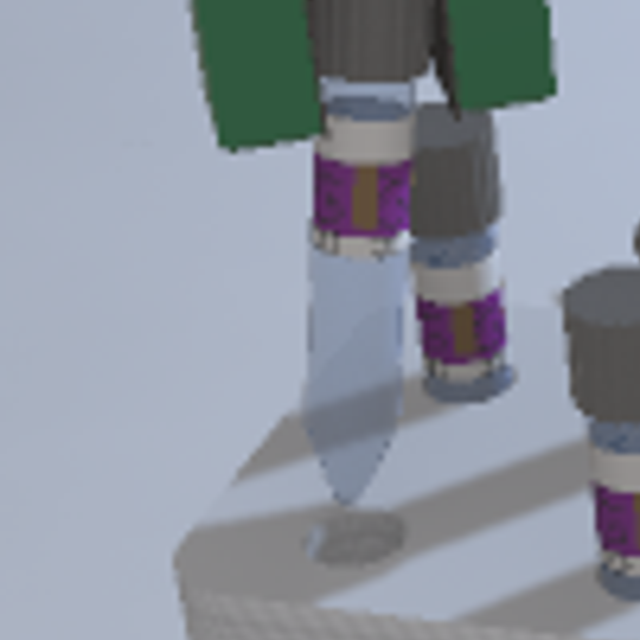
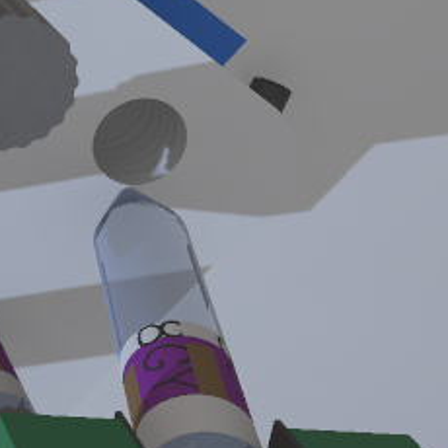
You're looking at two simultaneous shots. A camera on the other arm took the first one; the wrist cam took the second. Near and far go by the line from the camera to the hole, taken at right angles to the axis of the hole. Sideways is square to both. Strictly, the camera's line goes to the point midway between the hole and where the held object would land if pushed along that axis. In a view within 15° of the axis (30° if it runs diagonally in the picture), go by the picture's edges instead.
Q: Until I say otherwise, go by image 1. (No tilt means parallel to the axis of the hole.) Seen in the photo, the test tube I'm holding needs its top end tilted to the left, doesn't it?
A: Yes
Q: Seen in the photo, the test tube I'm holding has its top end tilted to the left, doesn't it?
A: No
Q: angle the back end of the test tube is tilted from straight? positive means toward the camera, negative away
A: -9°
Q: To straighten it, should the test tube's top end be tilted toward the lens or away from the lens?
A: Toward the lens, 9 degrees.
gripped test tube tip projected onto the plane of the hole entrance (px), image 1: x=347, y=504
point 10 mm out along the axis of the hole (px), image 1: x=346, y=471
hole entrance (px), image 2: x=139, y=142
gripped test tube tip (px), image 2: x=128, y=196
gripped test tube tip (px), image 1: x=347, y=501
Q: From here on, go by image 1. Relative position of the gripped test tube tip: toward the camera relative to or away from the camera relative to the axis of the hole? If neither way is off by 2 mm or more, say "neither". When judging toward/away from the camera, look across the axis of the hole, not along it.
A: away
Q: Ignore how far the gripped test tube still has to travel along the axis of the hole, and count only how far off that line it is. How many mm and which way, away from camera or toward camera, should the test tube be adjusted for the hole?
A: 7.9 mm toward the camera.
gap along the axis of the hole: 0.05 cm
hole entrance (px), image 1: x=356, y=537
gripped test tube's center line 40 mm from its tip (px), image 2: x=183, y=393
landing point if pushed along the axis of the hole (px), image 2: x=127, y=195
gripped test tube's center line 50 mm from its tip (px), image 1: x=365, y=126
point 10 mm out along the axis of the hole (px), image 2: x=169, y=172
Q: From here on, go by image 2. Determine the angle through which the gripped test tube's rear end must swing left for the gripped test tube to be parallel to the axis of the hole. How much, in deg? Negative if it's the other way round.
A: -13
